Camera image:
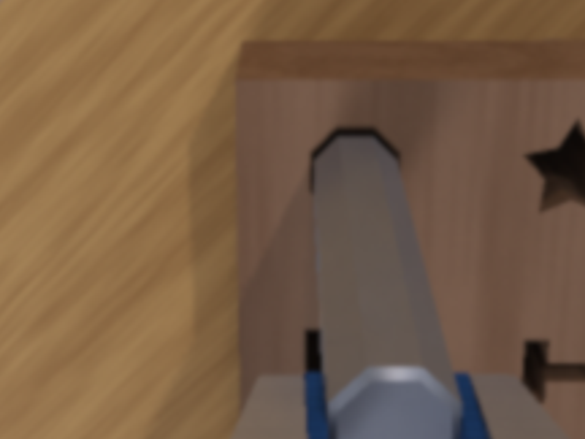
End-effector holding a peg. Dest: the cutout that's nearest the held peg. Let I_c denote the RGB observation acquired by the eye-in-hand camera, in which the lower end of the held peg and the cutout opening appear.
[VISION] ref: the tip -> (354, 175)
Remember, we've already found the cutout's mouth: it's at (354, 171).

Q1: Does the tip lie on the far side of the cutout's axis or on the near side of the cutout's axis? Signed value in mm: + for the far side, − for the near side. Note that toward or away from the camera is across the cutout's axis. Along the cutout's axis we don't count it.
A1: 0.3
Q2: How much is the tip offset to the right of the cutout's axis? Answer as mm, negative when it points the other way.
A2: 0.0
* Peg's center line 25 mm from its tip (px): (361, 220)
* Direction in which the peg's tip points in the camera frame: [0.01, -0.39, 0.92]
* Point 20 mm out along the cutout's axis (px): (359, 205)
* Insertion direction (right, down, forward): [0.01, -0.39, 0.92]
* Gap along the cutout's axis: 1.8 mm
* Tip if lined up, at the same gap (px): (354, 174)
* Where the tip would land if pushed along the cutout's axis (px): (354, 172)
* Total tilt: 0°
